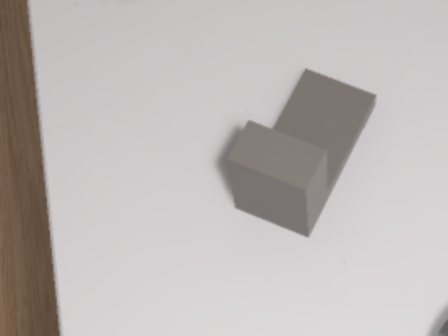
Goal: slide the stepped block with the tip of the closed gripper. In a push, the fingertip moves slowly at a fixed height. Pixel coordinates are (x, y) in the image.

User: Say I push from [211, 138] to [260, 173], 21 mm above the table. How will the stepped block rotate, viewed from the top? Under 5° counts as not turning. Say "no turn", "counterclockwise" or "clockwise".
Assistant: counterclockwise
